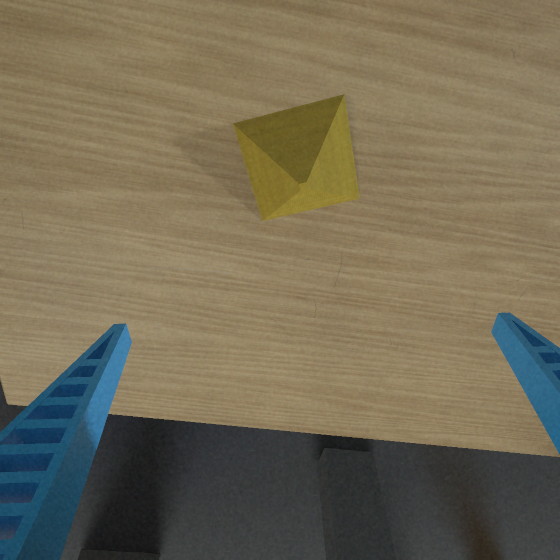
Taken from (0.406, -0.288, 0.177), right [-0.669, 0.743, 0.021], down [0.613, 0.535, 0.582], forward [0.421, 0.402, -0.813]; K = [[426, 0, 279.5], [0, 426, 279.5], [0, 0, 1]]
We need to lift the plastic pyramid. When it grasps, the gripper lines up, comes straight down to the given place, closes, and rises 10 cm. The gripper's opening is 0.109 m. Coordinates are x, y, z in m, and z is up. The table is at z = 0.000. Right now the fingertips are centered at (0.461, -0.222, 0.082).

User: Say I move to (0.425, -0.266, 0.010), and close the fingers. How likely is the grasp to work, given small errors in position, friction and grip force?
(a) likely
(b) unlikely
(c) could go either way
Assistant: b

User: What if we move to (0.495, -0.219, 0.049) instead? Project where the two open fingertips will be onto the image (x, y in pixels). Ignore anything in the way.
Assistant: (114, 328) and (388, 320)

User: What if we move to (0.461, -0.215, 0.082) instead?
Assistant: (149, 344) and (507, 334)
